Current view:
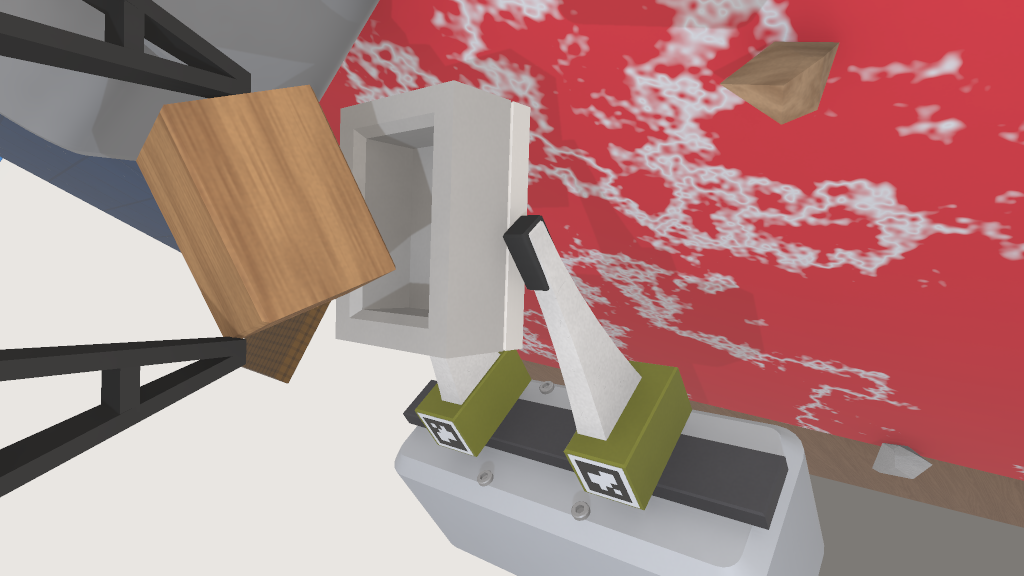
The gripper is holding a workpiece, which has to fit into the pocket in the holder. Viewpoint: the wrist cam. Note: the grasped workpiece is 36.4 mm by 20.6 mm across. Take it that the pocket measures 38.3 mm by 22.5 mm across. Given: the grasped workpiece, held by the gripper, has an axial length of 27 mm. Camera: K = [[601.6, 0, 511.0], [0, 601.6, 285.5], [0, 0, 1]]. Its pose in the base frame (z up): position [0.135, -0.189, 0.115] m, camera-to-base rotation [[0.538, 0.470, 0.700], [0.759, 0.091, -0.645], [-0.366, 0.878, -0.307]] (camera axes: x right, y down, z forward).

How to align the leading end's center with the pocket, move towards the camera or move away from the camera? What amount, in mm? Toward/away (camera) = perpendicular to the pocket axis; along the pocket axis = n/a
1.5 mm towards
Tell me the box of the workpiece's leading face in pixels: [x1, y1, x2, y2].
[275, 89, 395, 289]
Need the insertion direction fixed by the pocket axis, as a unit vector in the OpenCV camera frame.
[0.65, 0.00, 0.76]
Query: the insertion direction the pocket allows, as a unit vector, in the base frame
[0.88, 0.00, -0.48]
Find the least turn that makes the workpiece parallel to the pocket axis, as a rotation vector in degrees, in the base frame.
[-1, -20, -1]
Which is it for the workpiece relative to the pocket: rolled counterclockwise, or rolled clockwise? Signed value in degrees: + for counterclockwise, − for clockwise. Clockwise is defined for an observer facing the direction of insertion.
17
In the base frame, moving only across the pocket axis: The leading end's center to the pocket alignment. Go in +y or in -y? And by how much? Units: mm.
1.2 mm +y
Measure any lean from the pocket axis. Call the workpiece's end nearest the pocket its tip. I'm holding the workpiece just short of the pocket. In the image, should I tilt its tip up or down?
Down
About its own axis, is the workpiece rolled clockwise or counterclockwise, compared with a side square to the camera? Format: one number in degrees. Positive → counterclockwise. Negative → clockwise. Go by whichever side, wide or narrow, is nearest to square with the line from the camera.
12
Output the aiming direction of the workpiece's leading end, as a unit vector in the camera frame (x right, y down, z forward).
[0.65, -0.35, 0.68]
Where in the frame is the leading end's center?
(332, 196)
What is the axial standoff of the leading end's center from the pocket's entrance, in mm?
12.9
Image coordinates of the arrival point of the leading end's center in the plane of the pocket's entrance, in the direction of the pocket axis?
(386, 203)
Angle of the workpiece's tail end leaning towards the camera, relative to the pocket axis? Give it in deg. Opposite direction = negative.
0
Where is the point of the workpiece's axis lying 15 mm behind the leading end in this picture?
(260, 217)
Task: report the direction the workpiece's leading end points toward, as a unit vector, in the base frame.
[0.66, 0.02, -0.75]
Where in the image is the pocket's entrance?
(388, 222)
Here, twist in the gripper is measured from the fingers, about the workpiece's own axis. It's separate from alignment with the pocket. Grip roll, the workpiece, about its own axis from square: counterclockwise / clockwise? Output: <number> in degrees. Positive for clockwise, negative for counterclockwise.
-17
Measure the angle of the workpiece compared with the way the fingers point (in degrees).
20
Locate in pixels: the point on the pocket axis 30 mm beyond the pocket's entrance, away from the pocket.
(248, 209)
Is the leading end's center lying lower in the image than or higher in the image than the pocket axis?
higher
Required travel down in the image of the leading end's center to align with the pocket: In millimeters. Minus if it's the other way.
4.0
